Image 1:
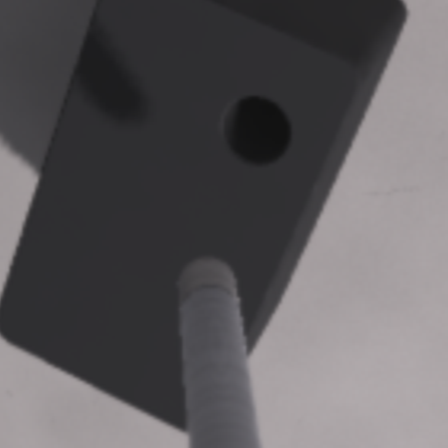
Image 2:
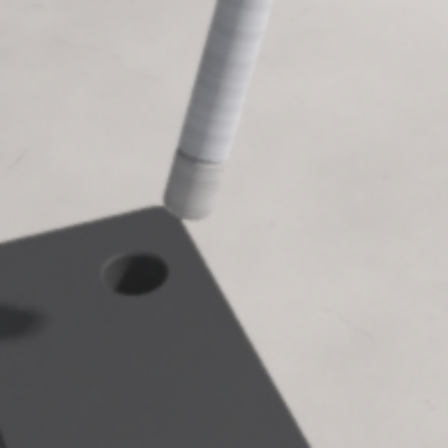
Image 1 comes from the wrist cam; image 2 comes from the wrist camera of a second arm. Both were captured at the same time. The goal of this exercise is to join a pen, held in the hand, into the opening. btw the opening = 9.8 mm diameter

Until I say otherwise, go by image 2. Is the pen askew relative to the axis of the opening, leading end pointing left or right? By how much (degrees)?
16° left
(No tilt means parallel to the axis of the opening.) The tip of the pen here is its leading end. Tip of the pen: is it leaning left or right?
Left.
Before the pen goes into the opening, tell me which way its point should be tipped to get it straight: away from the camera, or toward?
Away
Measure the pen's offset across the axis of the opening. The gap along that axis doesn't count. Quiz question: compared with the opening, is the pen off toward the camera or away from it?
Toward it
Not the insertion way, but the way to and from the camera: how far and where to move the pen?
11.7 mm farther from the camera
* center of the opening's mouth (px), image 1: x=255, y=130
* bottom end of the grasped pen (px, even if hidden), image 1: x=206, y=279
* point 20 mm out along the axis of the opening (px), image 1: x=215, y=176
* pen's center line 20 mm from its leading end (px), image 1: x=214, y=354
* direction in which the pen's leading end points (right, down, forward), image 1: [0.00, -0.36, 0.93]
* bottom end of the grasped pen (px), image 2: x=185, y=211
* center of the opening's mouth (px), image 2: x=134, y=272
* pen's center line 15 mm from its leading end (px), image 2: x=211, y=117
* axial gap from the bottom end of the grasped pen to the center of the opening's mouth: 21.0 mm
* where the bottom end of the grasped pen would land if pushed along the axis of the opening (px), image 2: x=189, y=321
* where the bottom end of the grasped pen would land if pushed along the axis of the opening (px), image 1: x=248, y=222
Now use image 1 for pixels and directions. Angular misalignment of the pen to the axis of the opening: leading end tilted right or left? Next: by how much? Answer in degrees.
20° left
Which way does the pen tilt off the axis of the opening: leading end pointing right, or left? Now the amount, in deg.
20° left
